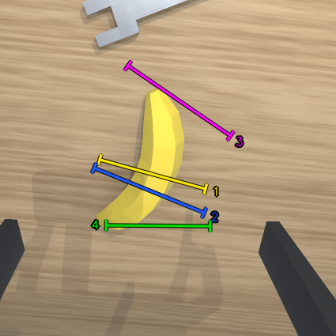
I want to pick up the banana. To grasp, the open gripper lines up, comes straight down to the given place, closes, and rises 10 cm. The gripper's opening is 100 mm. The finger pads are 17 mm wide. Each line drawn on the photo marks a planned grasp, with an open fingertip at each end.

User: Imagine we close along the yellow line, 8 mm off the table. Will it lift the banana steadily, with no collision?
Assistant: Yes.
